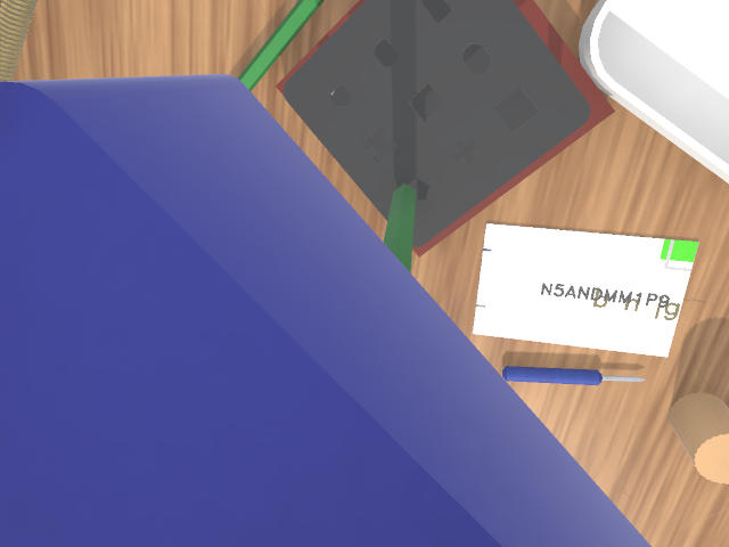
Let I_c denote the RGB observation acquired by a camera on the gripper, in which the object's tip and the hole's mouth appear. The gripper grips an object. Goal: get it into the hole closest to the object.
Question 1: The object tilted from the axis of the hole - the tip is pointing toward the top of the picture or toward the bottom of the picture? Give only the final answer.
up
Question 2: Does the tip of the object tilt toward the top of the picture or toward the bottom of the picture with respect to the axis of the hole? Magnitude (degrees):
up, 5°
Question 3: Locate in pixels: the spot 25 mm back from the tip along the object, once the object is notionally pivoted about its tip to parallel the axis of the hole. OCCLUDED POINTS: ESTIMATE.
(395, 211)
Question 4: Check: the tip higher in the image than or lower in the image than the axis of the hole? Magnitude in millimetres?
lower, 1.0 mm
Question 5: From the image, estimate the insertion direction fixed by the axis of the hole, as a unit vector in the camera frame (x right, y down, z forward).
[0.19, -0.33, 0.93]
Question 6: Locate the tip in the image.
(405, 194)
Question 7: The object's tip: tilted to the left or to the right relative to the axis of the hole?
left
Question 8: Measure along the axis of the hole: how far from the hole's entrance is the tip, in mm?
Hard to tell from nearly end-on: roughly 0 to 14 mm. A look from the side would settle it.
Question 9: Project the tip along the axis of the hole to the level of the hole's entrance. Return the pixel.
(406, 192)
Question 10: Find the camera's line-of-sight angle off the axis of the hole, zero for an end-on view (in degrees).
12°
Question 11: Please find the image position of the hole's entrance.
(417, 190)
